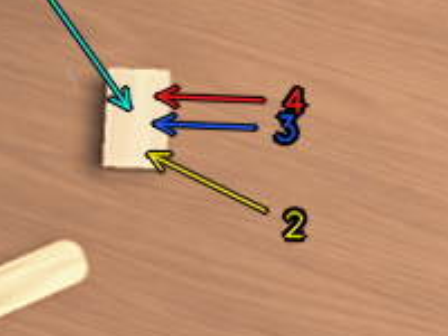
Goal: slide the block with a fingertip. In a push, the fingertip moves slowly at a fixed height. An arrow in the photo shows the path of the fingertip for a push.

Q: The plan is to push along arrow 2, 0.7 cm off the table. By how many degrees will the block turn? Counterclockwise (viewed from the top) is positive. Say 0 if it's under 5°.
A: -35
